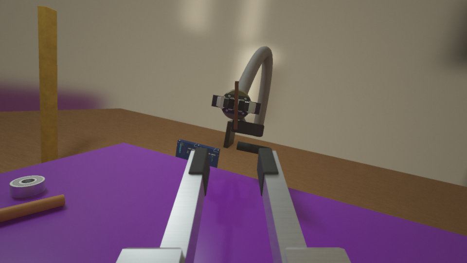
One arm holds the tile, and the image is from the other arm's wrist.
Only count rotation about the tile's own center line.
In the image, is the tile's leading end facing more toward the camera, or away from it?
Toward
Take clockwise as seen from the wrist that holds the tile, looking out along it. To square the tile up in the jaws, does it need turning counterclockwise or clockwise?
Counterclockwise
